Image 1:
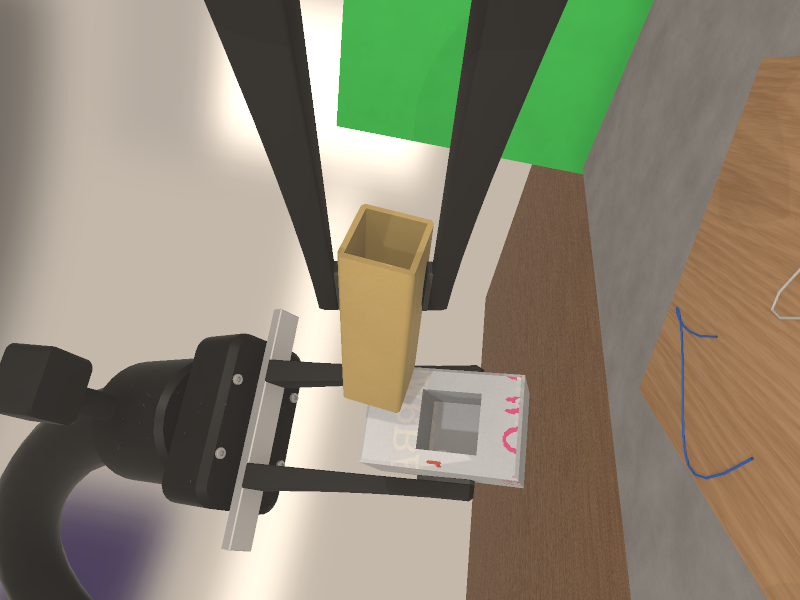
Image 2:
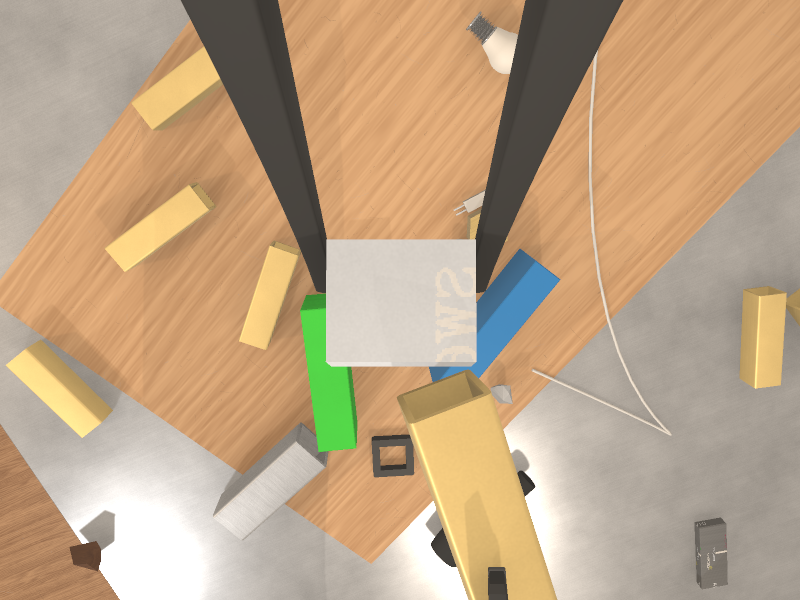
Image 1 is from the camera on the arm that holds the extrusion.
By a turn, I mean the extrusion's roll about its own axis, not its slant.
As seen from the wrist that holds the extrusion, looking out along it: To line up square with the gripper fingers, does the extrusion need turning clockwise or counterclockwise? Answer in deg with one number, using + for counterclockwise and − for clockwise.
17.6
